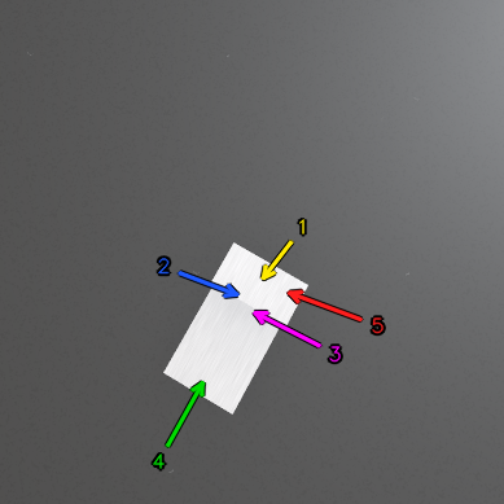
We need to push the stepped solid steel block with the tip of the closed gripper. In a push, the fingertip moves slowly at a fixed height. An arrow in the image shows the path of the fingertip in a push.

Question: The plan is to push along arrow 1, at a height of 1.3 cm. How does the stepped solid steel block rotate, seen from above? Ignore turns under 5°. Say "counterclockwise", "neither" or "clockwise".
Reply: neither
